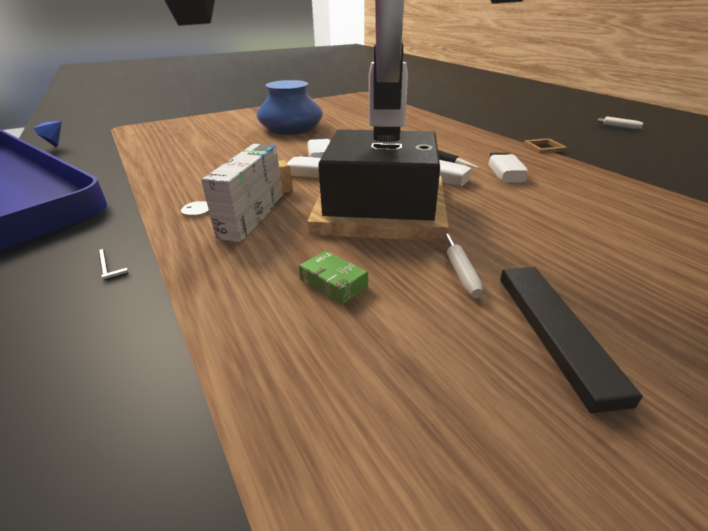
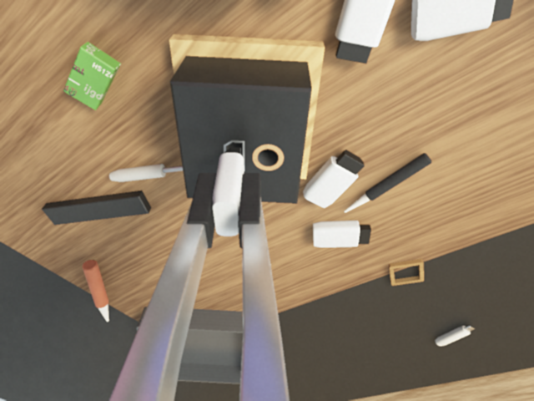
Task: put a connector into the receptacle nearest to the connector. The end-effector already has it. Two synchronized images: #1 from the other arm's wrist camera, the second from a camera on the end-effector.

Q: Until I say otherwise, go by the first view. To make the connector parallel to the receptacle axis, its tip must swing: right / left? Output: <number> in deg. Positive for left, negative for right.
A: 0

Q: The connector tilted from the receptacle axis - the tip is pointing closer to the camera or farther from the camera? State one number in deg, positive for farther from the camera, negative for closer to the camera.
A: -2

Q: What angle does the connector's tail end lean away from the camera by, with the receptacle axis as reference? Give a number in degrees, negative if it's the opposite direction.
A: +2
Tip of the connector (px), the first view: (386, 139)
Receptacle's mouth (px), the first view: (386, 146)
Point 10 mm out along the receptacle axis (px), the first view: (386, 131)
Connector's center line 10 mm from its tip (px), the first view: (387, 123)
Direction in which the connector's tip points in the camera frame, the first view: [0.01, 0.84, 0.54]
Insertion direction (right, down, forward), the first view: [0.01, 0.82, 0.57]
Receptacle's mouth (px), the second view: (234, 156)
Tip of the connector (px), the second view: (233, 160)
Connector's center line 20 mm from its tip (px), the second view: (230, 183)
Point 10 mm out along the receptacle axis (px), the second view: (232, 166)
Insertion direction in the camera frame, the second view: [0.04, -0.65, 0.76]
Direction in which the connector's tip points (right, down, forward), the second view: [0.00, -0.65, 0.76]
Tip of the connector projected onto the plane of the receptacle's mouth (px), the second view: (234, 156)
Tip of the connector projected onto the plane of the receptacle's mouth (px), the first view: (386, 146)
